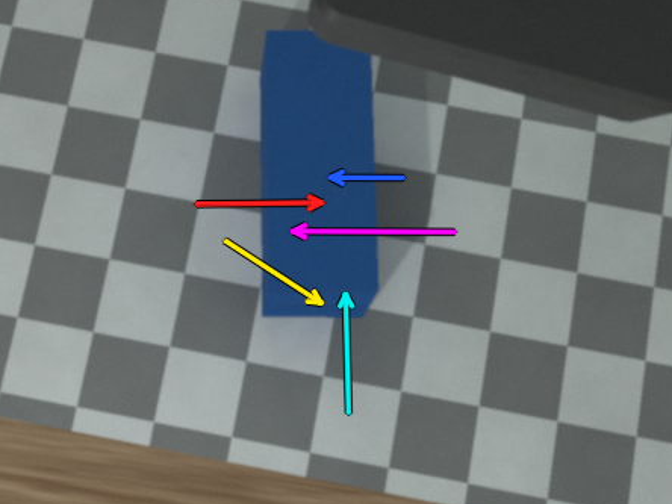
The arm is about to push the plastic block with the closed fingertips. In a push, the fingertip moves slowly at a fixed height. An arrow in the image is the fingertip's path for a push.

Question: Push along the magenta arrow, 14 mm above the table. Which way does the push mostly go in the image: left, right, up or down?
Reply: left

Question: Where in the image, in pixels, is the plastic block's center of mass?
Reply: (315, 176)

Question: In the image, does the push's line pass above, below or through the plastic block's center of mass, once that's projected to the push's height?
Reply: Below it

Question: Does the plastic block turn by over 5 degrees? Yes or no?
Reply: Yes
